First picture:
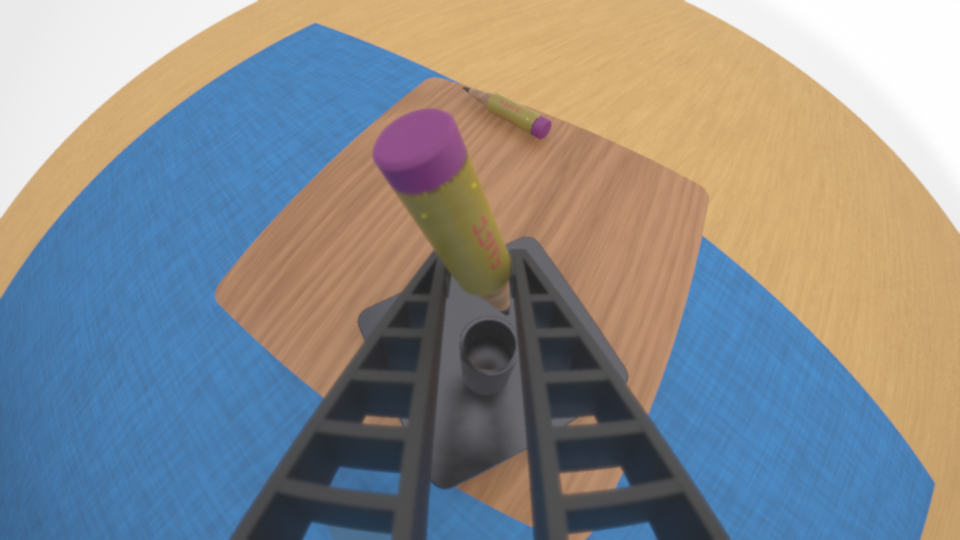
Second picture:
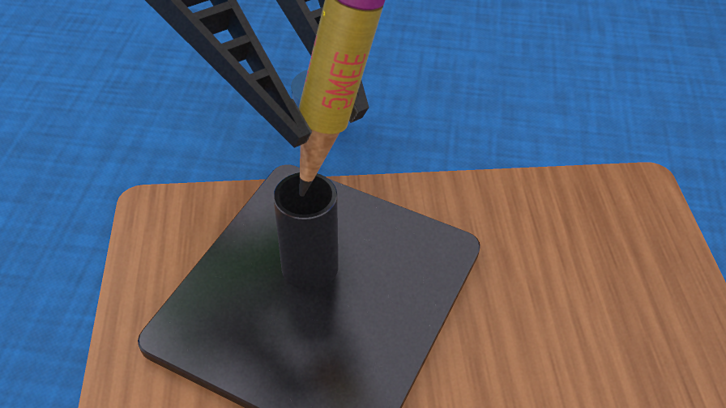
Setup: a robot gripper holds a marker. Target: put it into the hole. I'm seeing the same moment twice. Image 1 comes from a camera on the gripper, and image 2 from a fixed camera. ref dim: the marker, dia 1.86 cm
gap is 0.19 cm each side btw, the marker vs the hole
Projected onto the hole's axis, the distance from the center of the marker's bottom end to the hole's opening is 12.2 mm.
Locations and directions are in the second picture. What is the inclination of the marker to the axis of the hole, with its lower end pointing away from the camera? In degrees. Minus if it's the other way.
-7
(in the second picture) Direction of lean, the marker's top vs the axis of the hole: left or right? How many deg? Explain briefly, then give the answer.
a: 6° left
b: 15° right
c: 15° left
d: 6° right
Lower end at [301, 194]
50 mm back along its center line: [331, 87]
If it were straight, that would be at [294, 96]
The difference has a component of 37.0 px right
At about 2.9 px/mm, that's 37.0 / 2.9 = 12.8 mm
Its top leans asin(12.8 / 50) = 15° that way, so its lower end points left
So: b
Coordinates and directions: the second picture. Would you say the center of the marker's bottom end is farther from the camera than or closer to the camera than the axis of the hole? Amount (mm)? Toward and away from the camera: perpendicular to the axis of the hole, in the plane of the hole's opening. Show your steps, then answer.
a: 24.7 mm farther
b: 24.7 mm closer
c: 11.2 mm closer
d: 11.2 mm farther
The second picture: lower end at [301, 194], hole at [305, 194]
The first picture: lower end at [507, 313], hole at [489, 344]
Let g be the gap along the axis, d the offset away from the second picture's camera, and s the offset to the right in the second picture
s ≈ -1.4 mm
In the second picture it looks -0.1 mm out along the axis: 0.67 g + 0.74 d = -0.1
In the first picture it looks 13.2 mm out along the axis: 0.3 g - 0.89 d + 0.34 s = 13.2
Solving: g = 12.3 mm, d = -11.2 mm
So: c
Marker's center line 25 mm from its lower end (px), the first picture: [492, 286]
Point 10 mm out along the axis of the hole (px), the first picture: [490, 336]
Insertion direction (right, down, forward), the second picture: [-0.02, 0.65, 0.76]
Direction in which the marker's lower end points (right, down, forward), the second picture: [-0.26, 0.73, 0.63]
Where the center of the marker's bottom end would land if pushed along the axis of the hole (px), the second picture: [303, 214]
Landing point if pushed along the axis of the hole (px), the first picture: [504, 324]
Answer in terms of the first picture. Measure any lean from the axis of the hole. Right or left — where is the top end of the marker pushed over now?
It is pushed over to the left.
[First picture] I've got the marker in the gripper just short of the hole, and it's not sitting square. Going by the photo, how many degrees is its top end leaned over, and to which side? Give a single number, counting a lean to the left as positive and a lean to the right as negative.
16°
